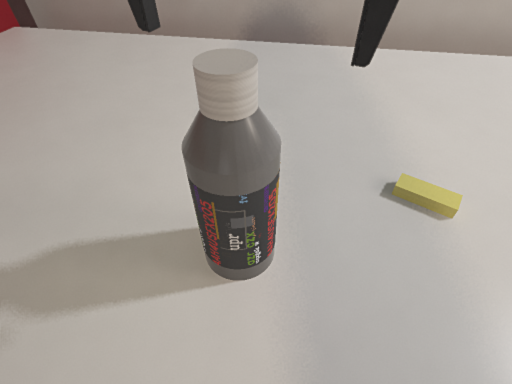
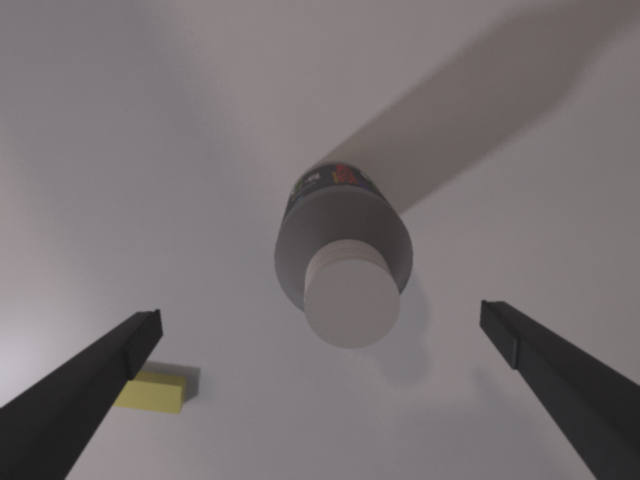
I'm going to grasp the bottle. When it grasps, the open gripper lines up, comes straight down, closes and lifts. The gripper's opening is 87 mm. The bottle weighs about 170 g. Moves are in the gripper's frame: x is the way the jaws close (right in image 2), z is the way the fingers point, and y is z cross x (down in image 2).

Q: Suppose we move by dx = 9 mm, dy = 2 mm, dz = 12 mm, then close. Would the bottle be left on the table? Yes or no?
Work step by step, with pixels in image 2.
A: Open fingertips: (207, 310) and (497, 301)
Their height above the table: 136 mm
Way in: clear.
The fingers overlap it by 4 mm from their tips.
Width at the pads: 27 mm
Once gripped, the pads press on it head-on.
Weight: about 170 g
Center of mass: (338, 233), 3 mm horizontally from the middle of where it's gripped
The pads can hold that.
Answer: No

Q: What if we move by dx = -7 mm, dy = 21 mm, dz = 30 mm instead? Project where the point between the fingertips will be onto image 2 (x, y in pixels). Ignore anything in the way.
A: (302, 336)

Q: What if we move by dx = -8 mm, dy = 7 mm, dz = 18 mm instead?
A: (294, 312)
